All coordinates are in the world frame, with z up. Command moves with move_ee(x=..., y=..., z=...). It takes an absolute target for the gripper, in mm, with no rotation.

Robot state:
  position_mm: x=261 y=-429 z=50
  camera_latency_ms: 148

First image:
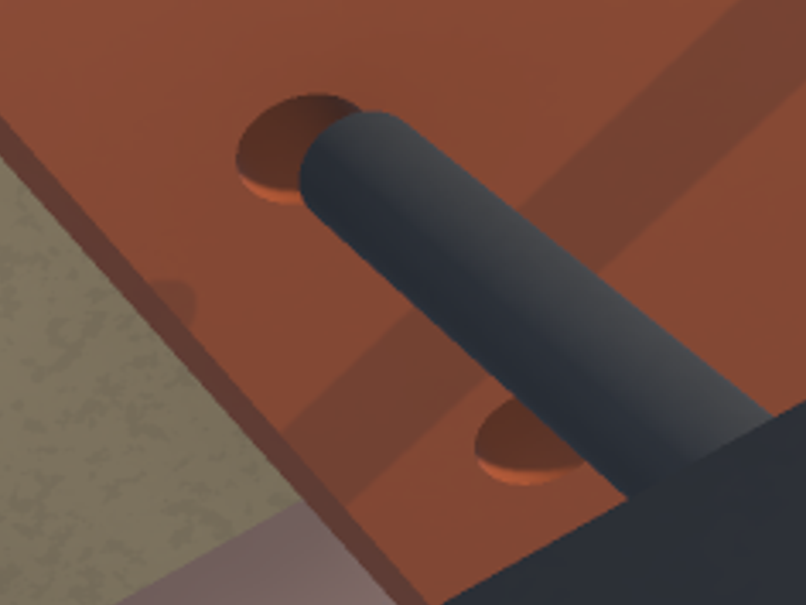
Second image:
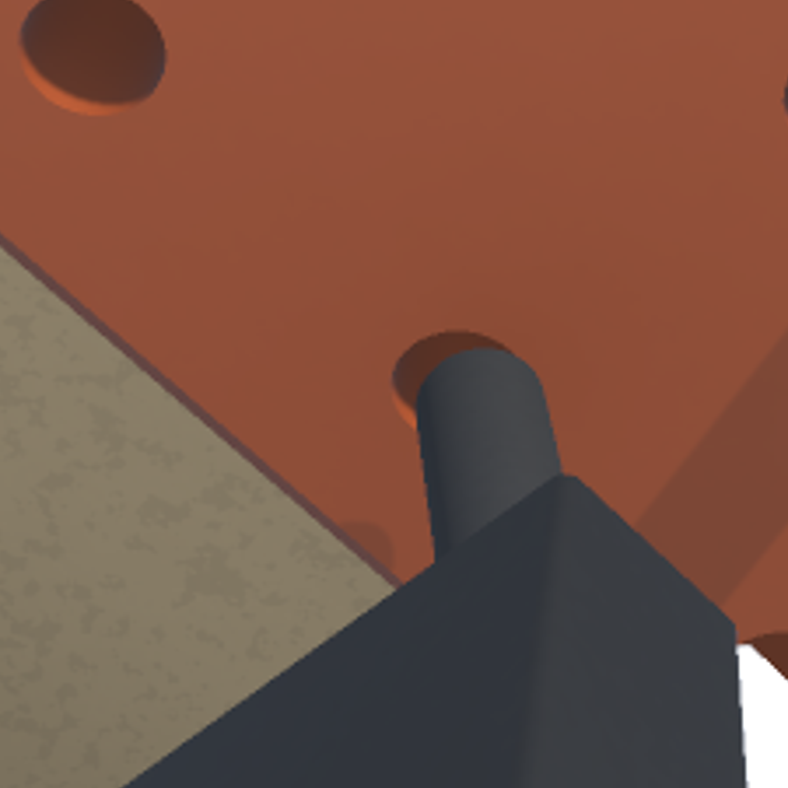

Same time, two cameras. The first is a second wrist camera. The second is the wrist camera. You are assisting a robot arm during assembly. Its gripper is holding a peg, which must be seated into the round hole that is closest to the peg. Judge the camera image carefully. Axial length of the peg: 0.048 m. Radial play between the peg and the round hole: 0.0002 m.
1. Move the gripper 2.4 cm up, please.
move_ee(x=261, y=-429, z=74)
